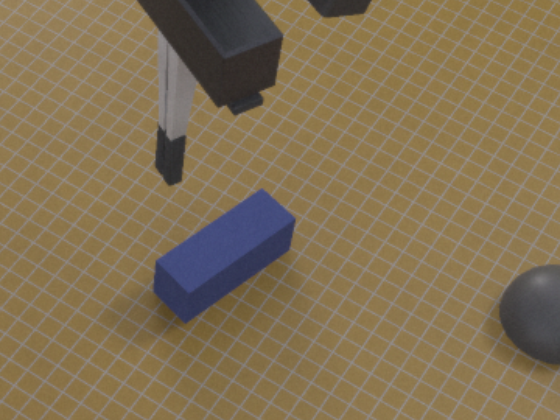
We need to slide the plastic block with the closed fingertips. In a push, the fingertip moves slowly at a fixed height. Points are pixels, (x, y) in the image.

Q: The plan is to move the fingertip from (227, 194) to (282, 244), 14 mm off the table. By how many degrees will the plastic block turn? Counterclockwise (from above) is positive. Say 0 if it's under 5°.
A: -38
